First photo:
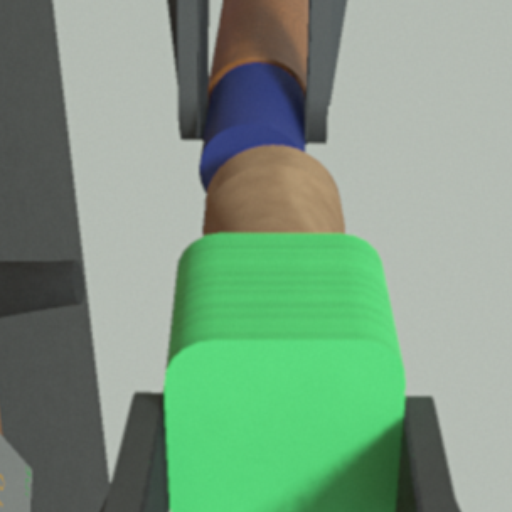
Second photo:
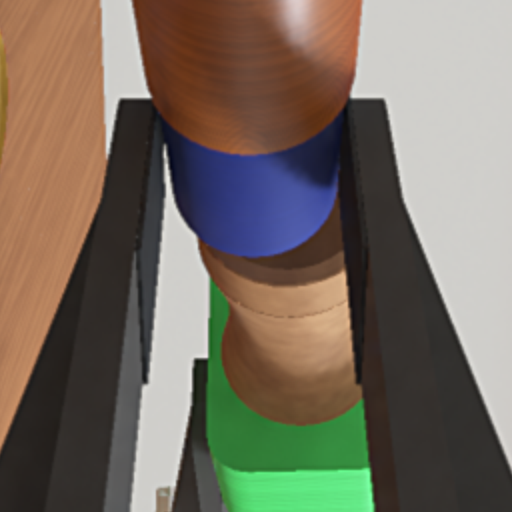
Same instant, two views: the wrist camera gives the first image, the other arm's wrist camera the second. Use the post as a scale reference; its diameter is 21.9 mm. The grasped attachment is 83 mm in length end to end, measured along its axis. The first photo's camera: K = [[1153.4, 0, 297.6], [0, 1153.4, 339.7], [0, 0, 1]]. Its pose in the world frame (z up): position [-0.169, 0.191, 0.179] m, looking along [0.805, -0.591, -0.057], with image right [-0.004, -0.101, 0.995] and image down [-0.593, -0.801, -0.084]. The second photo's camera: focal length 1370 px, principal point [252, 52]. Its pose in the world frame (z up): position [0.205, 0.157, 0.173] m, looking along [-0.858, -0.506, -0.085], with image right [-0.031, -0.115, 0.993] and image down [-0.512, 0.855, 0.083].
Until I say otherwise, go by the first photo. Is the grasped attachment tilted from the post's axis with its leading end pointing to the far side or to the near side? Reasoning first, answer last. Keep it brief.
If it were straight, the grasped attachment would be seen about 30° from end-on
It's seen about 26° from end-on
Its back end leans 30 - 26 = 4° to the near side, so its leading end points to the far side
Answer: far side

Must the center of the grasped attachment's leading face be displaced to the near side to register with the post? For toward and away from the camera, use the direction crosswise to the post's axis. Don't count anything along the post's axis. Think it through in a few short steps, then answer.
The first photo: leading end at [272, 208], post at [252, 172]
The second photo: leading end at [288, 196], post at [254, 179]
Let g be the gap along the axis, d the offset away from the first photo's camera, and s the offset to the right in the first photo
s ≈ 4.7 mm
In the first photo it looks 6.6 mm out along the axis: 0.47 g + 0.88 d - 0.02 s = 6.6
In the second photo it looks 2.6 mm out along the axis: 0.43 g - 0.9 d - 0.03 s = 2.6
Solving: g = 10.5 mm, d = 2.0 mm
Answer: yes

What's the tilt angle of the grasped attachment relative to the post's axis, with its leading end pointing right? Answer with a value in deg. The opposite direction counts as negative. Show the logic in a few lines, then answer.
Leading end at [272, 208]
50 mm back along its center line: [278, 342]
If it were straight, that would be at [264, 361]
The difference has a component of 12.4 px right
At about 6.13 px/mm, that's 12.4 / 6.13 = 2.0 mm
Its back end leans asin(2.0 / 50) = 2° that way, so its leading end points left
Answer: -2
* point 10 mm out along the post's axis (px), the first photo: [250, 197]
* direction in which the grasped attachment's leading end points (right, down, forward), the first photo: [-0.04, -0.53, 0.85]
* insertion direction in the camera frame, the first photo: [0.01, -0.59, 0.80]
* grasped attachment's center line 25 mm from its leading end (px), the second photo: [294, 275]
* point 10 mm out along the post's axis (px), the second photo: [255, 210]
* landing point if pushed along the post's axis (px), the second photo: [288, 163]
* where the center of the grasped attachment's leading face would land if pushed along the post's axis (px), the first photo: [274, 182]

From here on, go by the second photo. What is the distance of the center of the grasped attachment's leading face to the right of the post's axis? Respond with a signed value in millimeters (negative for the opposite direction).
4.5

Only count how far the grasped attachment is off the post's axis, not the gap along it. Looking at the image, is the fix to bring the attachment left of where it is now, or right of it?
The fix is to bring it left.

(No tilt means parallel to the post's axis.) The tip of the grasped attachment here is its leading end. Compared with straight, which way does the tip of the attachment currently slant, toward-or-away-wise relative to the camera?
Away from the camera
